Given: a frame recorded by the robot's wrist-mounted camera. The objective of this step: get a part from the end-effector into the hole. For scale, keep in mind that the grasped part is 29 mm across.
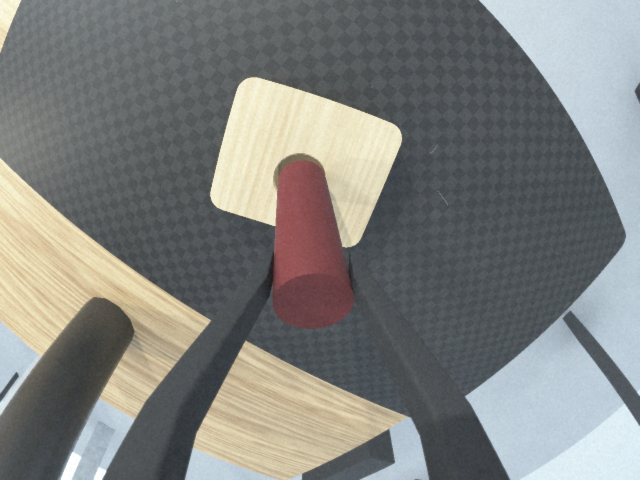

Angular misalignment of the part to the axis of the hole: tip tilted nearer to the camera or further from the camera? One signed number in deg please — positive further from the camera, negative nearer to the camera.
-9
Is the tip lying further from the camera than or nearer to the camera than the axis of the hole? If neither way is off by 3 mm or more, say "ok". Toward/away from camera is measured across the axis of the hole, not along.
ok
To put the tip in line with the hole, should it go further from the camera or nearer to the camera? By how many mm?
1.7 mm further
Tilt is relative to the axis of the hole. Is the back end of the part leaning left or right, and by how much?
Right, 7°
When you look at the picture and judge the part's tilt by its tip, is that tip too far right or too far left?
The tip is too far left.
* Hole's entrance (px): [300, 179]
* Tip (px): [302, 182]
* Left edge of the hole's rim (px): [274, 175]
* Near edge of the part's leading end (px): [306, 160]
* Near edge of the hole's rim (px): [305, 154]
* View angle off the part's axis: 26°
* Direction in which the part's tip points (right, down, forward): [-0.09, -0.59, 0.80]
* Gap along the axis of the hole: 12.0 mm
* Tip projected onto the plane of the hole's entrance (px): [302, 177]
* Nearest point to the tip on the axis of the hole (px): [299, 185]
